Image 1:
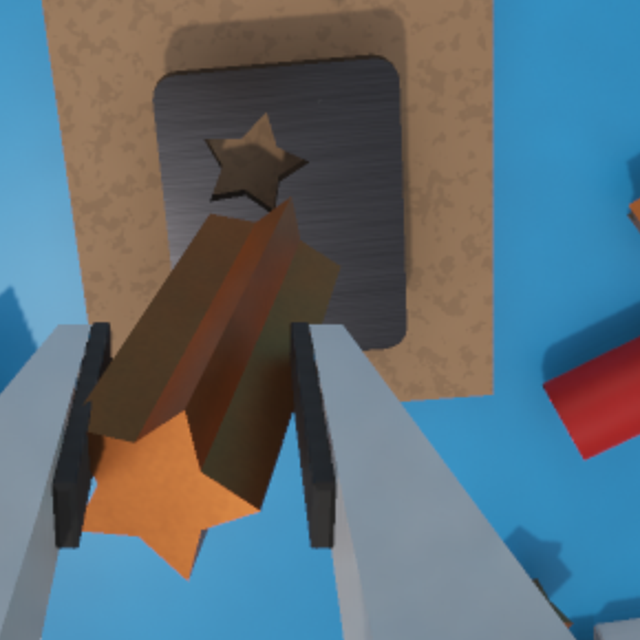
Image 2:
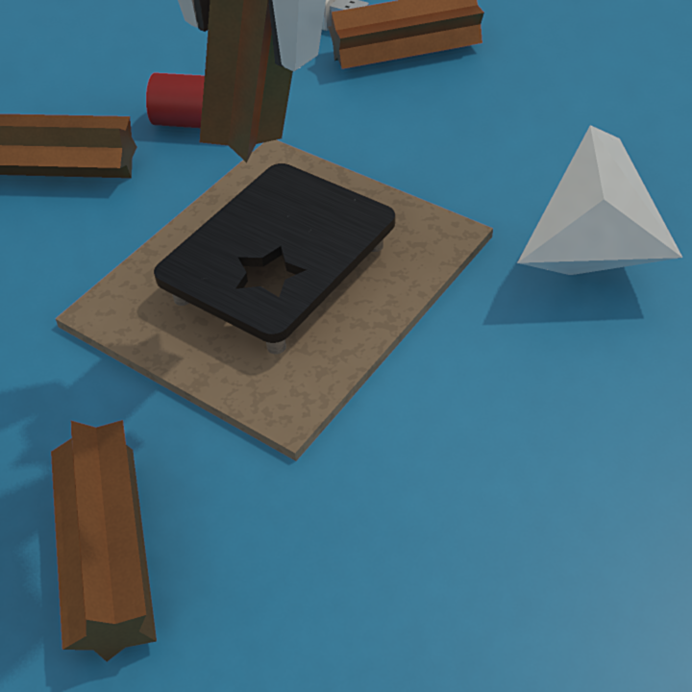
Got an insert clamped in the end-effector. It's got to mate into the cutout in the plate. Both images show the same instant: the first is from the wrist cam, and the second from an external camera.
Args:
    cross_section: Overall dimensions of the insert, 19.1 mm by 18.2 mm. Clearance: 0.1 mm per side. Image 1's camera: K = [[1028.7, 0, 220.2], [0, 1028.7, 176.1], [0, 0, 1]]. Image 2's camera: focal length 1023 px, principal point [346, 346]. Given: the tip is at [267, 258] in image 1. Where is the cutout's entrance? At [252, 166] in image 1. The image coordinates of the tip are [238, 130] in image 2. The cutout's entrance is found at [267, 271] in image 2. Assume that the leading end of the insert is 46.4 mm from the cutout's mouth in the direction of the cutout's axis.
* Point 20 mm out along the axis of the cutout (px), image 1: [256, 206]
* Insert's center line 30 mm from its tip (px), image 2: [251, 25]
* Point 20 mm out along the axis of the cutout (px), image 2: [260, 213]
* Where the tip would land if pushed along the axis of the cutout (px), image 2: [259, 275]
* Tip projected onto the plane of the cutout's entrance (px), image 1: [256, 153]
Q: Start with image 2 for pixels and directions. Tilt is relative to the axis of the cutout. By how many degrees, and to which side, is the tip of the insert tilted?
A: 11° to the left
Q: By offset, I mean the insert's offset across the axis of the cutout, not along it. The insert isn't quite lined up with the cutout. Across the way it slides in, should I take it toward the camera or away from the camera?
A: away
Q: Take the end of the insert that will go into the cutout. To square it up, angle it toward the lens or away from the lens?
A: Toward the lens
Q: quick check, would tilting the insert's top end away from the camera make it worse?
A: no
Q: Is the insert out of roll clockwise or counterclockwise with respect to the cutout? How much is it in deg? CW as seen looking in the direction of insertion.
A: Clockwise, 5°
